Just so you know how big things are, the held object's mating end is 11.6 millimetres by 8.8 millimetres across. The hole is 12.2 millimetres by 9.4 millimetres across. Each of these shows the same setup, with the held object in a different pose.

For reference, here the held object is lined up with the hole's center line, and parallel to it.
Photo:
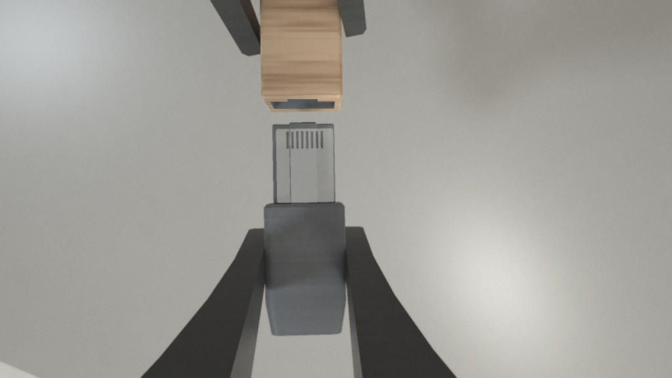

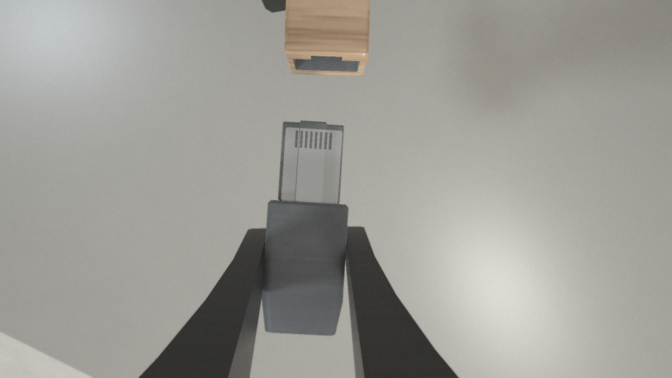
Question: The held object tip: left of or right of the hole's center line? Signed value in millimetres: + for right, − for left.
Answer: -2.1
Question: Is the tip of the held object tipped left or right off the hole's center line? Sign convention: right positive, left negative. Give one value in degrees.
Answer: 2
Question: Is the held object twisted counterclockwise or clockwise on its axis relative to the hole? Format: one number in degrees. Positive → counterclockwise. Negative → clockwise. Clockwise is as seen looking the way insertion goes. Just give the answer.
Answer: -1

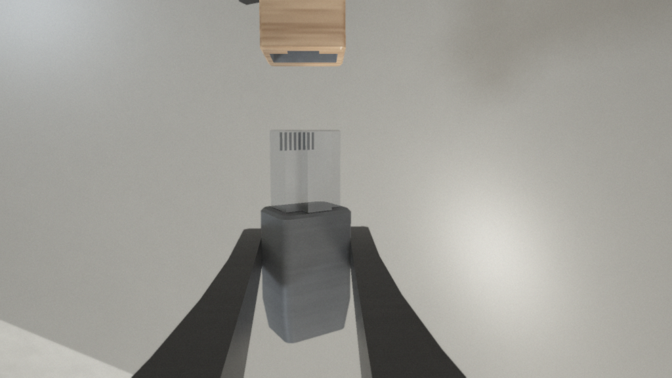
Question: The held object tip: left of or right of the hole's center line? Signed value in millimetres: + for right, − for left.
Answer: 0.0
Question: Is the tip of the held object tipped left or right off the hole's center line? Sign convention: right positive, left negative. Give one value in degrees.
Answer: 0
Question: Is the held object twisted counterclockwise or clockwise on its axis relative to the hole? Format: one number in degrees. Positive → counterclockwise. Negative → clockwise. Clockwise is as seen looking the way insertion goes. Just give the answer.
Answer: -30
